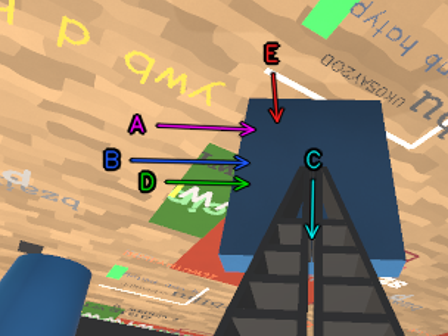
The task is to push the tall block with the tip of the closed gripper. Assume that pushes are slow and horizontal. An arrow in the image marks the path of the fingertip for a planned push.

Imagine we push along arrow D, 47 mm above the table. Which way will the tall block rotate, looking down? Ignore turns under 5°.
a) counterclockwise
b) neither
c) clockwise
b
